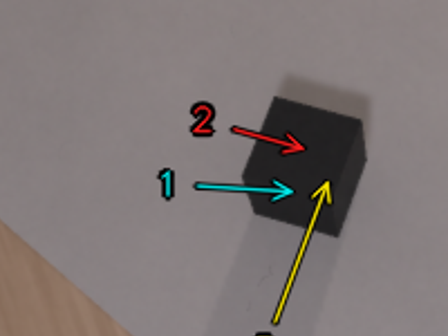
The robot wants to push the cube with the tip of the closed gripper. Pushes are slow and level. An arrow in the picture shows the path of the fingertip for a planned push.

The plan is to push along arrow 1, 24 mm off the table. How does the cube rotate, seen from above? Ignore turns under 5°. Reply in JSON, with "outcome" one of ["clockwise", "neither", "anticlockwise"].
{"outcome": "anticlockwise"}
